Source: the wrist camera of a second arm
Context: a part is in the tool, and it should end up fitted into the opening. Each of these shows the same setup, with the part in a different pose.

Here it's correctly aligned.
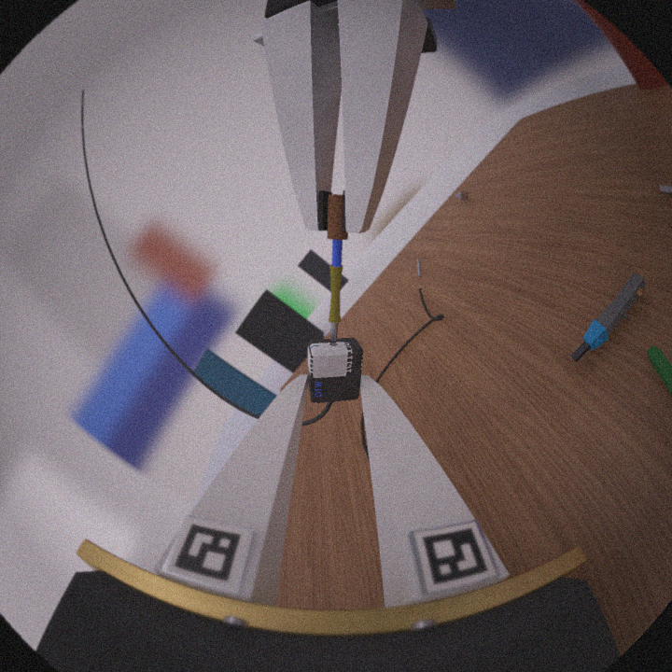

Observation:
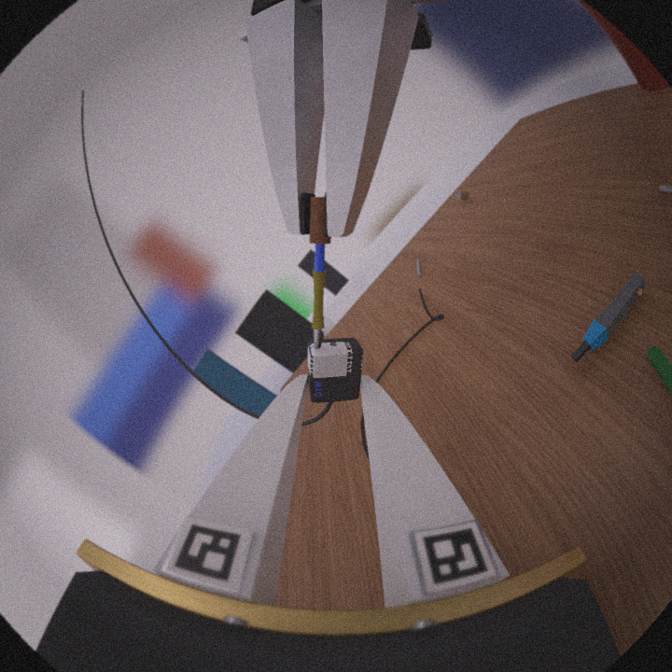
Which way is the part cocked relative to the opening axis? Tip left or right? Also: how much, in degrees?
left, 0.6°
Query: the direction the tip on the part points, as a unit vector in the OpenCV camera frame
[-0.04, 0.89, 0.46]

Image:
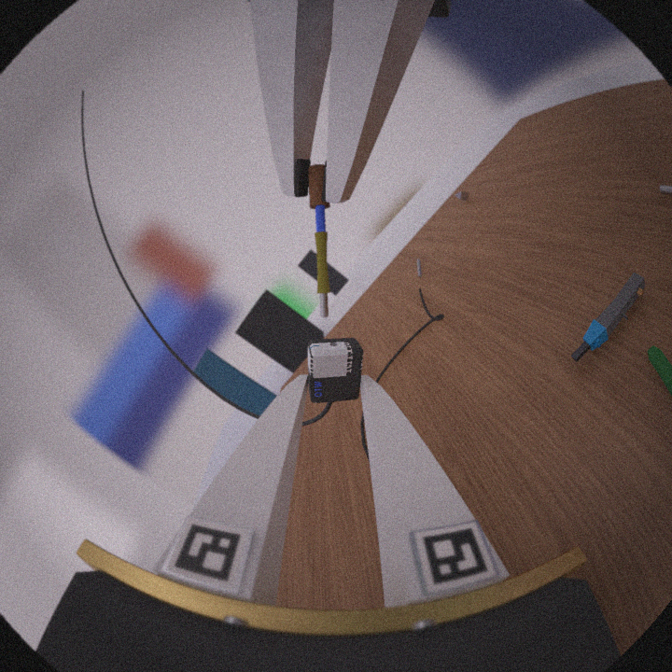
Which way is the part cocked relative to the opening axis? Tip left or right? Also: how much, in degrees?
right, 4.1°
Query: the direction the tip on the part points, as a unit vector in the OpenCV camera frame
[0.04, 0.97, 0.25]

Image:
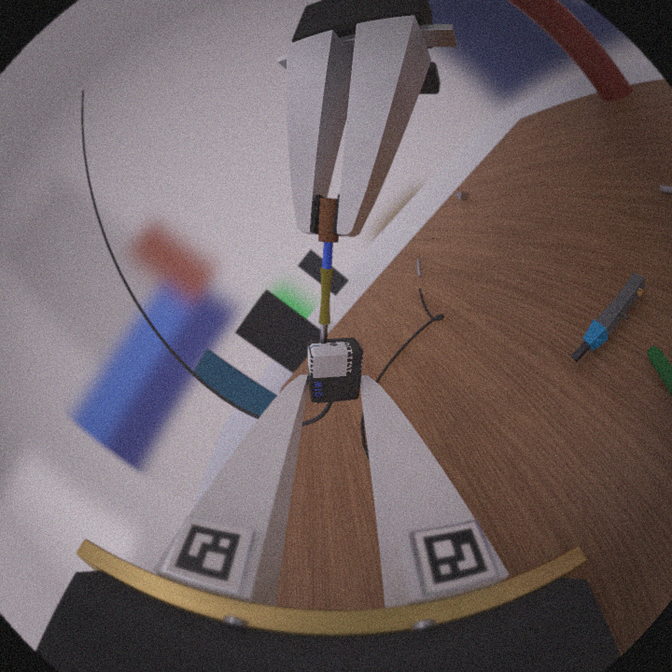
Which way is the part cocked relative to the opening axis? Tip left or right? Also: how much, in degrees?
left, 1.3°
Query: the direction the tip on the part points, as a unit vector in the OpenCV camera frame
[-0.05, 0.90, 0.42]

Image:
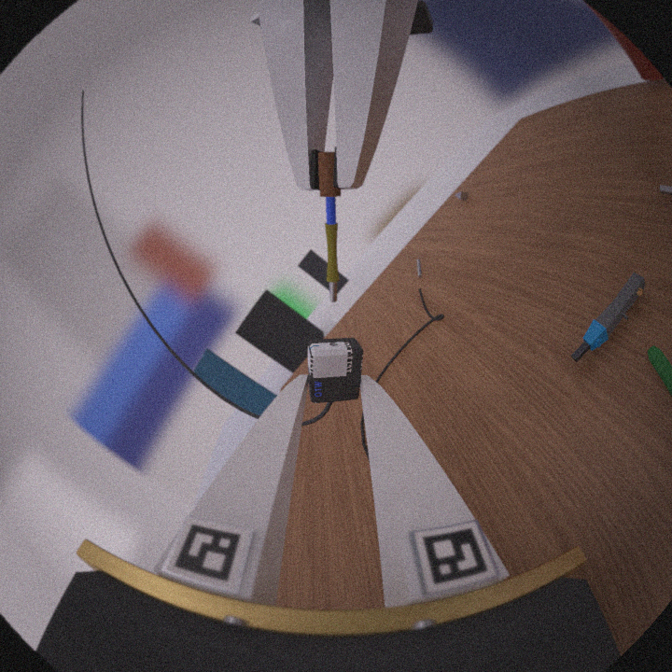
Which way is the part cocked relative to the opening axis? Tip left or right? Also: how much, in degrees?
right, 3.2°
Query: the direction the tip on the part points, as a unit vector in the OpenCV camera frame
[0.03, 0.84, 0.55]

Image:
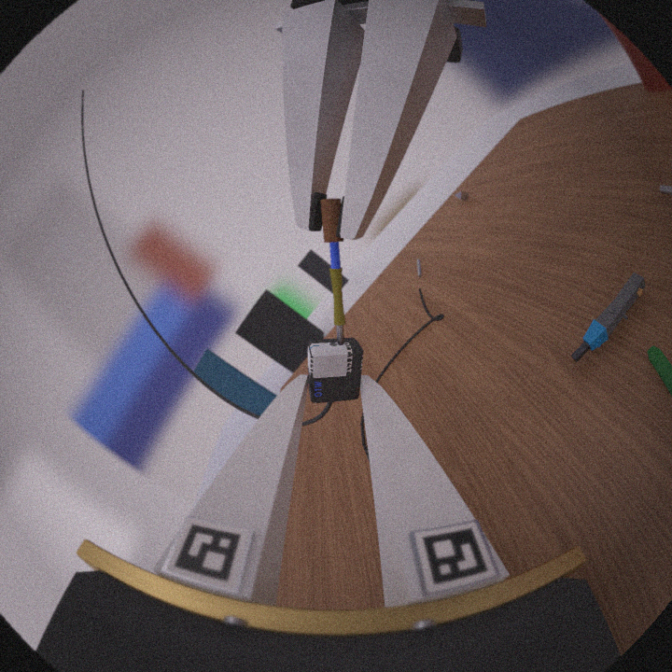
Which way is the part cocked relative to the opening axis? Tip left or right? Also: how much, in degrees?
right, 6.1°
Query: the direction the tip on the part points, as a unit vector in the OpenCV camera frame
[0.07, 0.92, 0.39]

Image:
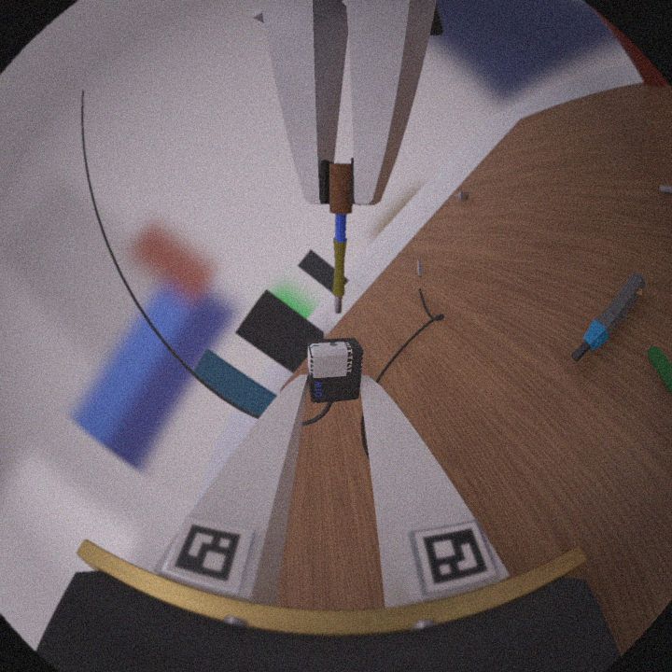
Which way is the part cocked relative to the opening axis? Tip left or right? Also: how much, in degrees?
right, 0.6°
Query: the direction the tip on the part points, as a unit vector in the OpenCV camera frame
[-0.01, 0.73, 0.68]
